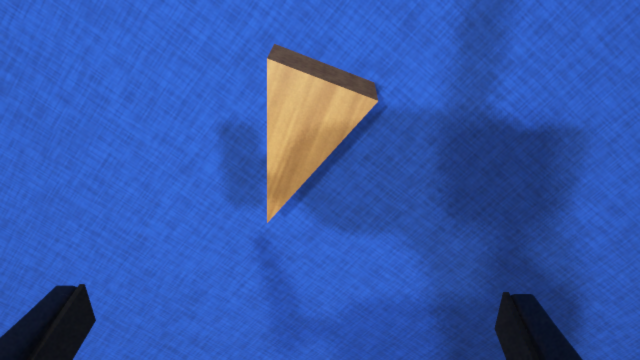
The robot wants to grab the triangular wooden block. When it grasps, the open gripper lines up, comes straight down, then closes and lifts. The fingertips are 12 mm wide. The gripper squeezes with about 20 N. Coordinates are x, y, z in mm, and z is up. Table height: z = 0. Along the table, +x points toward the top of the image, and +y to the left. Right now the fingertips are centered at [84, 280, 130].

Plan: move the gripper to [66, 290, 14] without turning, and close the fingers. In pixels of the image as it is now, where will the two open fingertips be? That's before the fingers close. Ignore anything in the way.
[186, 160] and [398, 163]

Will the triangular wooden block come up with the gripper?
Yes.

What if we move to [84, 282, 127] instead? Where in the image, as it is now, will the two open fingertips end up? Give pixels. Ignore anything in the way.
[90, 291] and [485, 299]

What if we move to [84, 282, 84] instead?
[146, 205] and [450, 209]

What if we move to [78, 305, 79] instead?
[89, 211] and [379, 215]

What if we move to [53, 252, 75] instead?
[246, 262] and [515, 267]
